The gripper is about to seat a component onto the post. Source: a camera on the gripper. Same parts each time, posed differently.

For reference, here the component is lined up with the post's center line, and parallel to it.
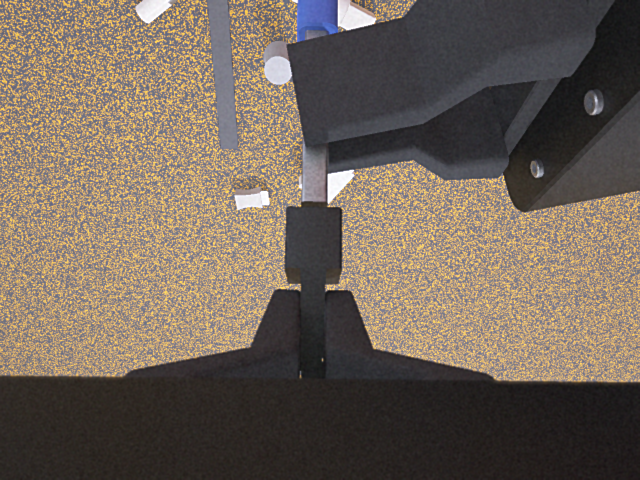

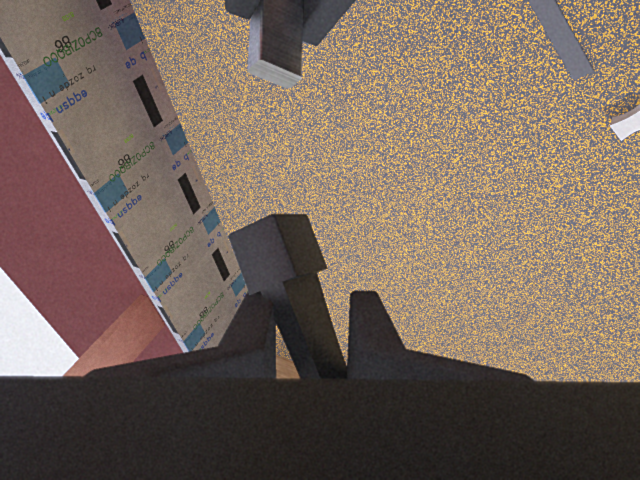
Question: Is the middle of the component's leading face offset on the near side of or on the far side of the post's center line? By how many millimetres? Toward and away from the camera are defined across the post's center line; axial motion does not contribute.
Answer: Far side, 8 mm
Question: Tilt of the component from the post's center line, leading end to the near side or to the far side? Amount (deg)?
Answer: Near side, 6.8°
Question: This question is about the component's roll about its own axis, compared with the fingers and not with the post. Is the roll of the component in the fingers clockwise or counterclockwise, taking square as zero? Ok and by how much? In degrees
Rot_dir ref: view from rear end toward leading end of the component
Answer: Counterclockwise, 25.4°
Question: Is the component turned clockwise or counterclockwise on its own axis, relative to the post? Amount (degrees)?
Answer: Clockwise, 27.8°
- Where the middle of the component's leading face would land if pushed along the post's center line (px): [274, 93]
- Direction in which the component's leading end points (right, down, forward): [-0.36, -0.93, 0.08]

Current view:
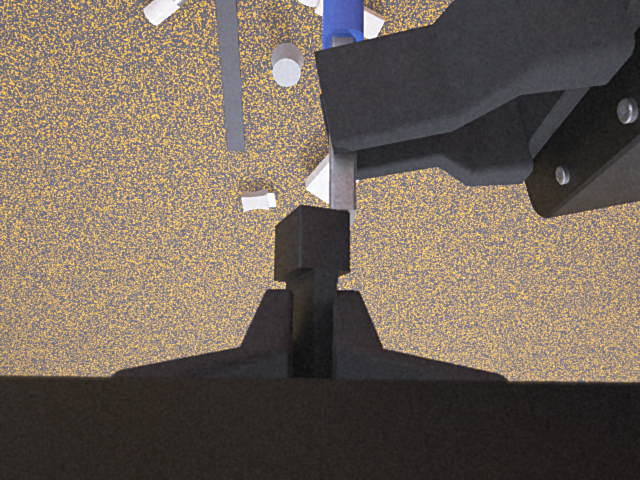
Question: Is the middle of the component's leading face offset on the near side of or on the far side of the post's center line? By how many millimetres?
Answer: 0 mm
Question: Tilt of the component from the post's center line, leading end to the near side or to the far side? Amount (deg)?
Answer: Near side, 0.9°
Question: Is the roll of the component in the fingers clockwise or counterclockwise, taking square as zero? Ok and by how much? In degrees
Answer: Clockwise, 21.9°
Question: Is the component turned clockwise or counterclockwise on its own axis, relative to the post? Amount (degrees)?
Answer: Clockwise, 21.9°
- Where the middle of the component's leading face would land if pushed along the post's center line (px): [311, 217]
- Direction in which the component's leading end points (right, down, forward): [0.00, -0.97, 0.24]

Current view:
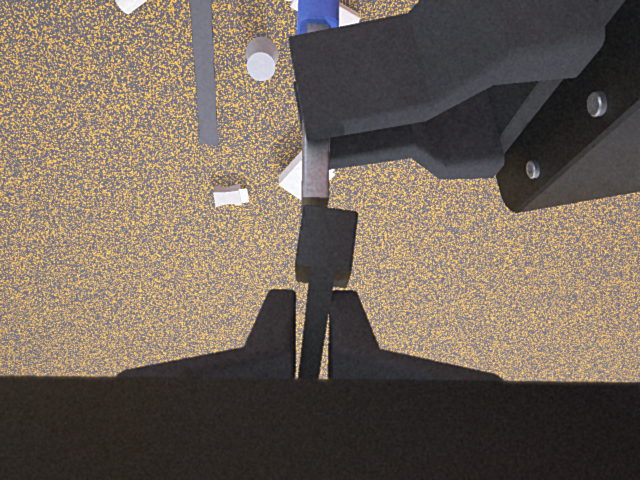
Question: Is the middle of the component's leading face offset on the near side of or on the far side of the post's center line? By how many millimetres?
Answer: Far side, 3 mm
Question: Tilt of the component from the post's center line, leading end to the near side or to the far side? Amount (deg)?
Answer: Far side, 0.9°
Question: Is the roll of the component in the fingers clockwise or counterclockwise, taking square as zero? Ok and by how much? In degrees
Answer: 0.0°
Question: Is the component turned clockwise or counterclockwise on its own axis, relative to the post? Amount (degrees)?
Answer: Counterclockwise, 3.1°
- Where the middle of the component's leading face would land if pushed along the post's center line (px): [329, 210]
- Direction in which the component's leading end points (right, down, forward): [0.13, -0.96, 0.27]

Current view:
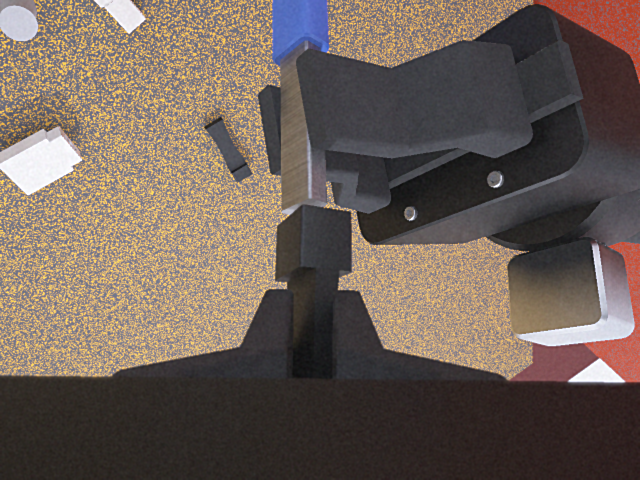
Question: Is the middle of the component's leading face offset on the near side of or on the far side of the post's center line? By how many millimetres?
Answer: Near side, 5 mm
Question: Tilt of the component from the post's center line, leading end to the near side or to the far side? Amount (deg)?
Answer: Near side, 2.9°
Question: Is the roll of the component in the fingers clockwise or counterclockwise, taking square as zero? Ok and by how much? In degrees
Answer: Clockwise, 21.8°
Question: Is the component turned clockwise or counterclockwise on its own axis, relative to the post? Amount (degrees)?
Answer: Counterclockwise, 19.5°
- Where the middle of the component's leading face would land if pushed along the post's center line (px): [312, 199]
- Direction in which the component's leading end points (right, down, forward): [0.01, -0.97, 0.25]

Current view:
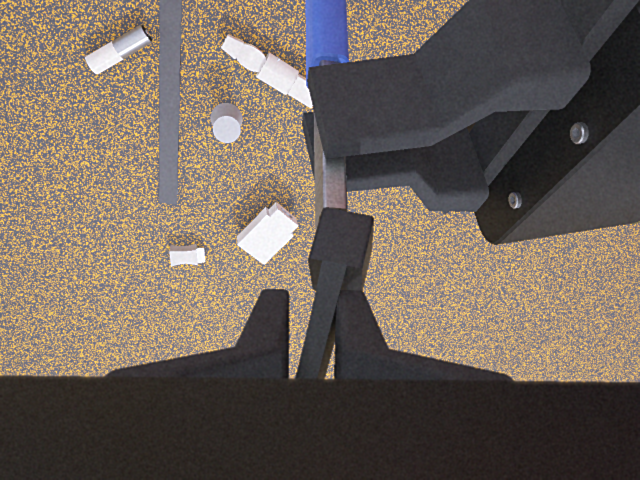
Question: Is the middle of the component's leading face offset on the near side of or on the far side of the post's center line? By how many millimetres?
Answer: Far side, 1 mm
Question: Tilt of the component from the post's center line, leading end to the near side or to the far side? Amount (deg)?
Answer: Far side, 4.7°
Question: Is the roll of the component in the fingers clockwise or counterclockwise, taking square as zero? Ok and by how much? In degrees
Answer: Counterclockwise, 4.3°
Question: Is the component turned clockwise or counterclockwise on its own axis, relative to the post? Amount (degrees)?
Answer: Counterclockwise, 14.5°
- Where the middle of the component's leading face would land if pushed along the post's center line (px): [348, 219]
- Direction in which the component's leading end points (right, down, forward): [0.23, -0.86, 0.44]

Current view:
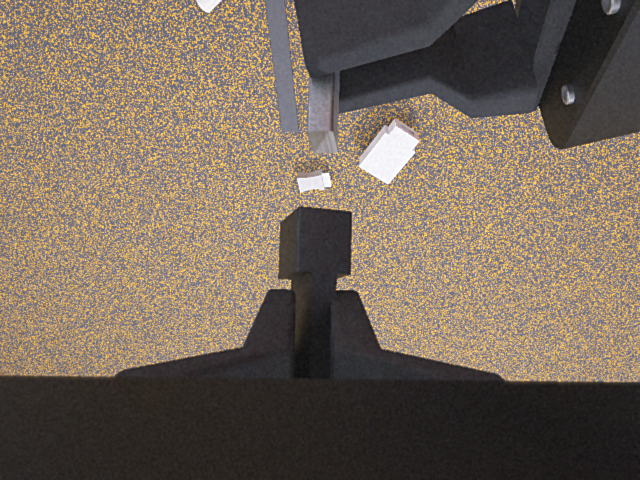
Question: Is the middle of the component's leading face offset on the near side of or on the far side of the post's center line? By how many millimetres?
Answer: Far side, 1 mm
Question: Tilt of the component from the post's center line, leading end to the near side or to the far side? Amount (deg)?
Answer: Near side, 5.1°
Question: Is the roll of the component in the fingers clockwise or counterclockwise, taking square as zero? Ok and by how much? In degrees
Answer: Clockwise, 16.5°
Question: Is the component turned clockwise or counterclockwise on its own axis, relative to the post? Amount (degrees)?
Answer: Clockwise, 25.3°
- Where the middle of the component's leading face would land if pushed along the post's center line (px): [317, 145]
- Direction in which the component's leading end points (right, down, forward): [0.02, -0.99, 0.15]
